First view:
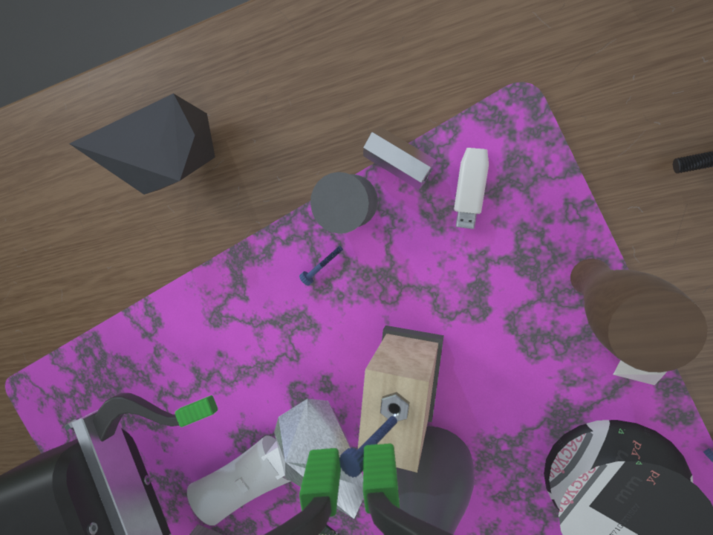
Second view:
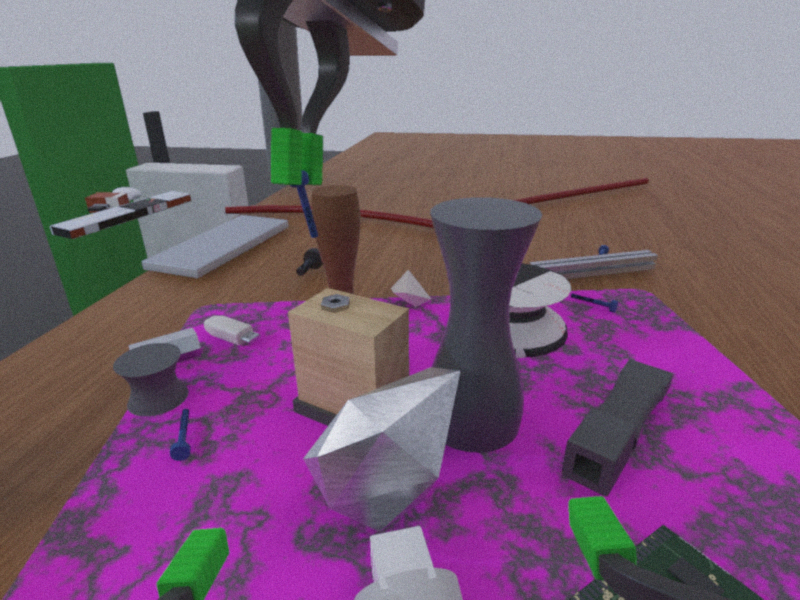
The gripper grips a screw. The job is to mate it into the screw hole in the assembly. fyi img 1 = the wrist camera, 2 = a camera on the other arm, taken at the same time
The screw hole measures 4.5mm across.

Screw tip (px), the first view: [393, 419]
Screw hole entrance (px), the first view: [393, 409]
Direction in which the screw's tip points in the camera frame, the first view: [0.54, -0.19, 0.82]
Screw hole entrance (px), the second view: [335, 300]
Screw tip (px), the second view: [314, 235]
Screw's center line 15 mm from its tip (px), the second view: [304, 202]
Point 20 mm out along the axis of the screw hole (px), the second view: [331, 251]
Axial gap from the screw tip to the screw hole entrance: 23.5 mm
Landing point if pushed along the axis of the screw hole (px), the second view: [319, 291]
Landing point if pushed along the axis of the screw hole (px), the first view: [405, 387]
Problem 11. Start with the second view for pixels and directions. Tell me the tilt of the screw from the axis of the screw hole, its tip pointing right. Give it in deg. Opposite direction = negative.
9
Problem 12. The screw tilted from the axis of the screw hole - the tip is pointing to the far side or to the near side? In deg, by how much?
Far side, 15°
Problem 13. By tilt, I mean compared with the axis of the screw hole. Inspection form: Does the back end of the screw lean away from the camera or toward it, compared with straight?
The back end leans 15° toward the camera.
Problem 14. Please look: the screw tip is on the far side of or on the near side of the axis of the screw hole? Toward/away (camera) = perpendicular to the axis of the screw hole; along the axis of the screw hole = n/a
Far side
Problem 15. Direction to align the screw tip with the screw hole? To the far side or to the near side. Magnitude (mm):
Near side, 9.0 mm
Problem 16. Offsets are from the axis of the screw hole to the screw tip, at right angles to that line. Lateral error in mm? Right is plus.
-5.8 mm
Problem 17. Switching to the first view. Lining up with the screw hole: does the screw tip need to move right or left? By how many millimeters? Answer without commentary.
Left, 1.1 mm
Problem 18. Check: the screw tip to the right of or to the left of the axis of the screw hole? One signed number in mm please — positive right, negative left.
1.1
